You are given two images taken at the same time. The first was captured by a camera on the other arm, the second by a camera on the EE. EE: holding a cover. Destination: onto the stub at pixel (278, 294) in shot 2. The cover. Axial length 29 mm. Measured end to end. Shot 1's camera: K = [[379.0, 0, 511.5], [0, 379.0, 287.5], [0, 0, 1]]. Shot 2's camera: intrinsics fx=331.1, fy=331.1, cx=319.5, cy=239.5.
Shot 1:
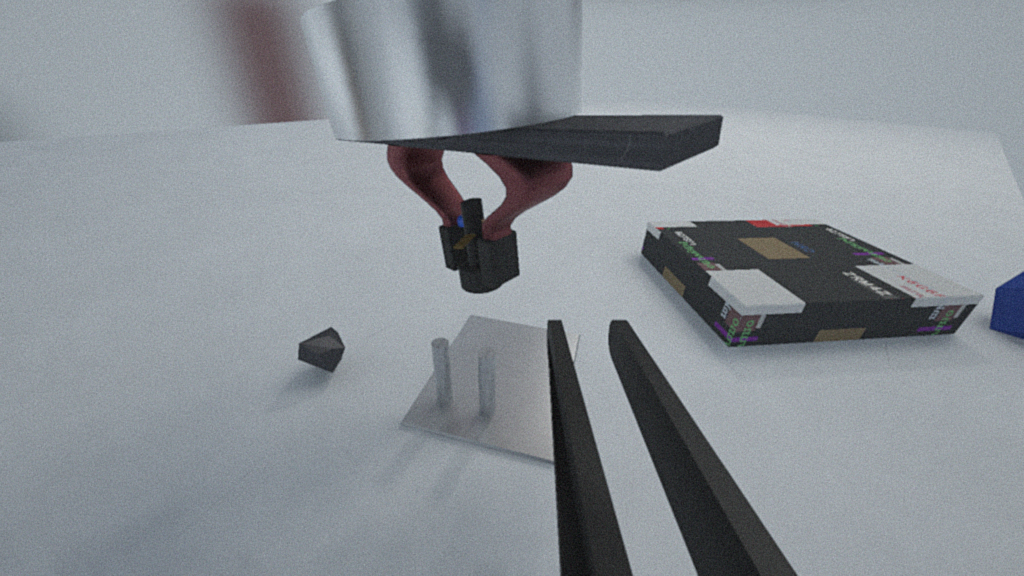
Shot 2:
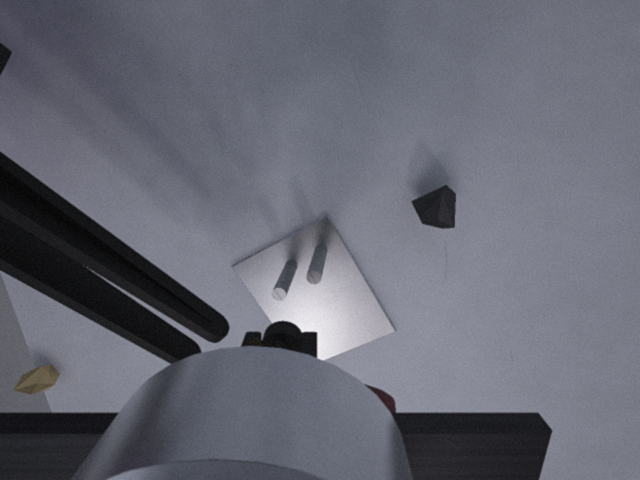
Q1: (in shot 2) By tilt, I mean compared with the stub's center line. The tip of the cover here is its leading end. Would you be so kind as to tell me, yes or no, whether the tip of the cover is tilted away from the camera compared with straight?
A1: Yes
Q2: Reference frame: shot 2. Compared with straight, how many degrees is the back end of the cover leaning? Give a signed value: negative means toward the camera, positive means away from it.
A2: -5°
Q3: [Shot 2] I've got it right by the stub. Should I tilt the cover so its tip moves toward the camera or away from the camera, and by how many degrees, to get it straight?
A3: Tip toward the camera, 5°
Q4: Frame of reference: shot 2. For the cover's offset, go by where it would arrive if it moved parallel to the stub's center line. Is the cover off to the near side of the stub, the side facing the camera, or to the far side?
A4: far
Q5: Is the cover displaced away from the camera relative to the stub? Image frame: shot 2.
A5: Yes
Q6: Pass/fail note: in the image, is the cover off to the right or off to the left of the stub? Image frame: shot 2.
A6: Off to the right
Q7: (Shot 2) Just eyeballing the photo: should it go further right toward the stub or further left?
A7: It should go further left.
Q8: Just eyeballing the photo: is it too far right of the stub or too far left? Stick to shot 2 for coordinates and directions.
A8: It's too far right.
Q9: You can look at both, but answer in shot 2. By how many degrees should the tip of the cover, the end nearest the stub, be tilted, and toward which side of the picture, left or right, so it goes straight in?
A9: 4° to the right
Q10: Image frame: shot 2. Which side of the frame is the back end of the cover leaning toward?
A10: Right
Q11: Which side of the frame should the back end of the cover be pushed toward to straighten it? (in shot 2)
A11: Left
